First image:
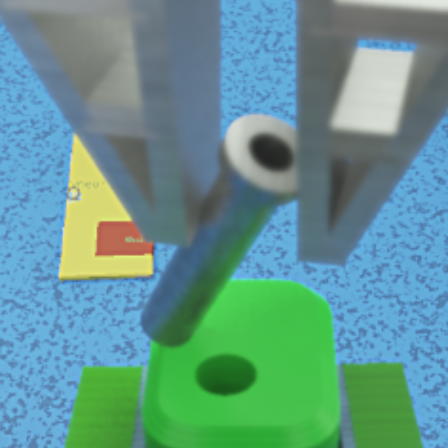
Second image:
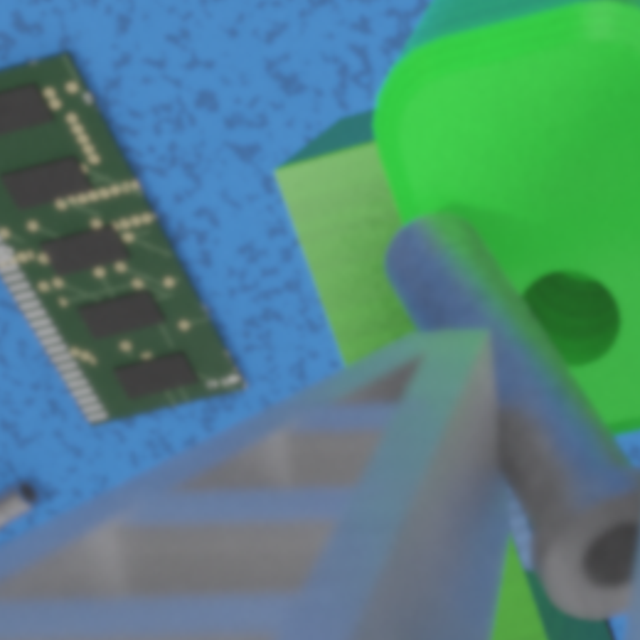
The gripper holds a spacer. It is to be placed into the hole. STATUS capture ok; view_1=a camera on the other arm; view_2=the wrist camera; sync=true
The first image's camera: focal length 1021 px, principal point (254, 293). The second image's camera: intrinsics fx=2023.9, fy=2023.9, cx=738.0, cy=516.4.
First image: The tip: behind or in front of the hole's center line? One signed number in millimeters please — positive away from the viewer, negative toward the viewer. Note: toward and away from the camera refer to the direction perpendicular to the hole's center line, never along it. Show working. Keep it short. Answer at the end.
The first image: tip at (167, 322), hole at (225, 374)
The second image: tip at (433, 256), hole at (568, 319)
Let g be the gap along the axis, d the offset away from the first image's camera, and s the offset to the right in the first image
s ≈ -5.8 mm
In the first image it looks 5.7 mm out along the axis: 0.75 g + 0.66 d + 0.02 s = 5.7
In the second image it looks -1.7 mm out along the axis: 0.4 g - 0.76 d - 0.51 s = -1.7
Solving: g = 1.6 mm, d = 7.0 mm
So: 7.0

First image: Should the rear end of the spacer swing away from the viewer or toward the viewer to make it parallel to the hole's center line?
Away

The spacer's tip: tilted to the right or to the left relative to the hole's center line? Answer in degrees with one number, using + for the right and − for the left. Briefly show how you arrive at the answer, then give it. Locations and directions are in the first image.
Tip at (167, 322)
20 mm back along its center line: (233, 214)
If it were straight, that would be at (155, 156)
The difference has a component of 74.7 px to the right
At about 10.82 px/mm, that's 74.7 / 10.82 = 6.9 mm
Its rear end leans asin(6.9 / 20) = 20° that way, so its tip points to the left
So: -20

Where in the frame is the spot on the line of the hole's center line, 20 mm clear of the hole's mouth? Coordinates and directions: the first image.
(220, 207)

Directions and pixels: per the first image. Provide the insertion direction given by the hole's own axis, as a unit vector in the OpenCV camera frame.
[0.01, 0.80, 0.60]

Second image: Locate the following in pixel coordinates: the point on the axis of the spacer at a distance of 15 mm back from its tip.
(521, 397)

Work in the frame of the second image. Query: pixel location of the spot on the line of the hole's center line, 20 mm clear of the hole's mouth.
(534, 466)

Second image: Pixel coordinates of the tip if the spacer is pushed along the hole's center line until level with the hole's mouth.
(437, 247)

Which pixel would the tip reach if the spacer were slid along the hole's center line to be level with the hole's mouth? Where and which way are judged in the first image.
(168, 334)
